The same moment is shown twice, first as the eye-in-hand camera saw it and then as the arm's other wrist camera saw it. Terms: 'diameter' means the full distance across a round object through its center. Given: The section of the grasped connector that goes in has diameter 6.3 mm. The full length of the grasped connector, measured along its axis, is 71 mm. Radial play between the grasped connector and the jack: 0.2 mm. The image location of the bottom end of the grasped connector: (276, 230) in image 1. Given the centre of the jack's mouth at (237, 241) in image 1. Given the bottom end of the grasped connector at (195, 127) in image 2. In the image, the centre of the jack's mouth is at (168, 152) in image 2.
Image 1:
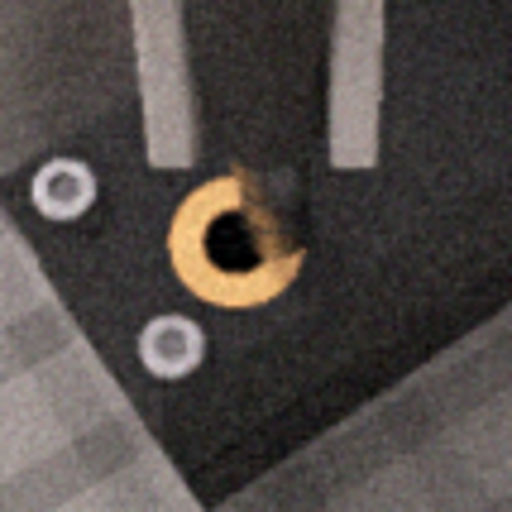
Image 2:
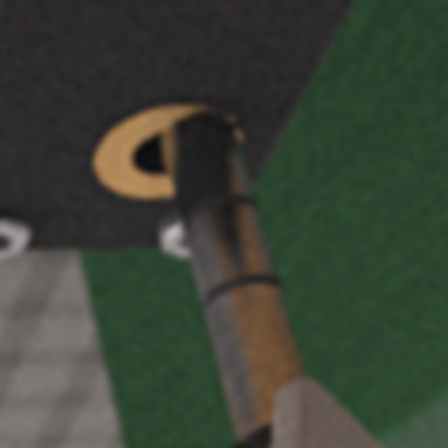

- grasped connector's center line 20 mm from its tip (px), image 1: (271, 157)
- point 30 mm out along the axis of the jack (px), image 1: (217, 131)
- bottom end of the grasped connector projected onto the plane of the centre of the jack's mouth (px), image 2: (195, 125)
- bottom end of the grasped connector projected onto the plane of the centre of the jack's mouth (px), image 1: (276, 230)

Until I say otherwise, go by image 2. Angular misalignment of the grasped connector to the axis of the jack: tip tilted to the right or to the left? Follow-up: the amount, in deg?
0°

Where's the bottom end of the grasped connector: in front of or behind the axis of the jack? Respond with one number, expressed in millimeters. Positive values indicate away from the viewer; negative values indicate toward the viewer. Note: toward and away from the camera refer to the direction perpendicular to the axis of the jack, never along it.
-3

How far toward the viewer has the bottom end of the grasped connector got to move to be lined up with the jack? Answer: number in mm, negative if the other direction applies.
-3

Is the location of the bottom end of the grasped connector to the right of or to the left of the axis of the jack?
right

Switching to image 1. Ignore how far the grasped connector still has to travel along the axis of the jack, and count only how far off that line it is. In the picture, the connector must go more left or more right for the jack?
More left

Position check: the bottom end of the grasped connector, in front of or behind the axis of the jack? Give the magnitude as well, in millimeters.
behind, 1 mm
